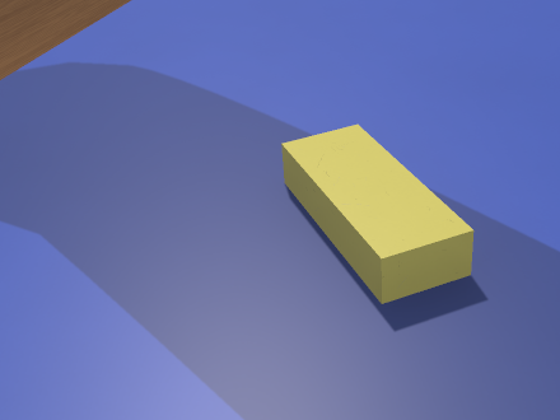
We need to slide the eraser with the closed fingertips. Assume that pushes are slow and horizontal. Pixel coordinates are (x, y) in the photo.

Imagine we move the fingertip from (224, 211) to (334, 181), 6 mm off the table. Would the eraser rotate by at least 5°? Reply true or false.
true
